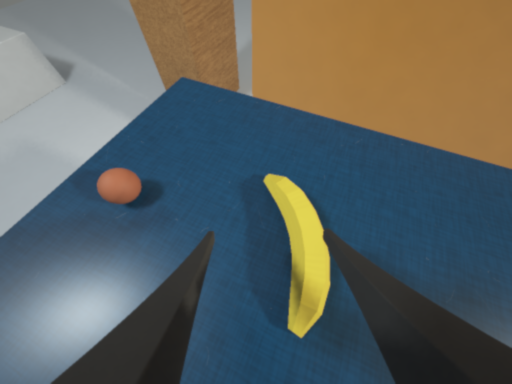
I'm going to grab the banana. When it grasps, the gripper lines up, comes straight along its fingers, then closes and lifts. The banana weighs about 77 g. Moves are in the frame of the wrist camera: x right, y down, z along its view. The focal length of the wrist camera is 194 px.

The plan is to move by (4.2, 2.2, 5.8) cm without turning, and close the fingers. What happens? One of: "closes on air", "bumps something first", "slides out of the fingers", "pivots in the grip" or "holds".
holds

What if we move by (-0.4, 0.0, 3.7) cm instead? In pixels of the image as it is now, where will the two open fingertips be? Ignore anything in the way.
(219, 225) and (302, 223)

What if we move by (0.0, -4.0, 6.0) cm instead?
(228, 177) and (300, 176)

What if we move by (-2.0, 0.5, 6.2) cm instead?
(206, 225) and (278, 224)

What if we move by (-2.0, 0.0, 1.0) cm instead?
(187, 232) and (288, 230)

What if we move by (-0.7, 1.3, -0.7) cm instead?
(200, 261) and (315, 258)

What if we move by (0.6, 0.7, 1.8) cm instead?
(229, 240) and (323, 238)

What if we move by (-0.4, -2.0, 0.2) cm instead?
(208, 203) and (315, 201)
